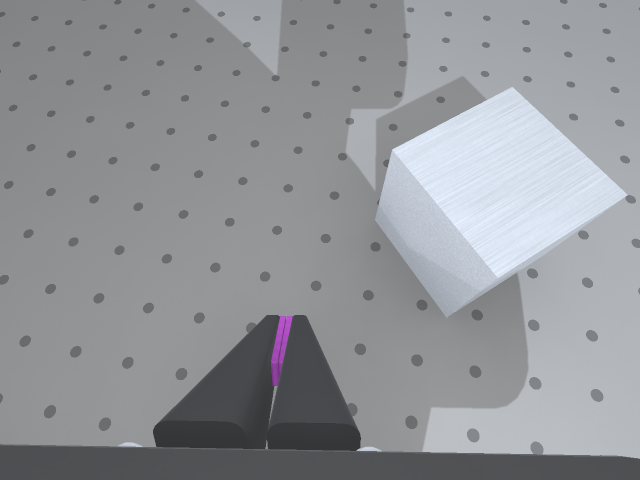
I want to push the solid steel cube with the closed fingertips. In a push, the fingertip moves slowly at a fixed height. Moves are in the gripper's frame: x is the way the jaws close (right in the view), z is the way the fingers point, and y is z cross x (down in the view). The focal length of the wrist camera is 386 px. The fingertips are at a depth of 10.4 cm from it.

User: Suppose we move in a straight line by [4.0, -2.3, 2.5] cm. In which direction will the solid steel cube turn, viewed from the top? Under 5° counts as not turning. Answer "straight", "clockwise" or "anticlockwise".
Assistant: clockwise
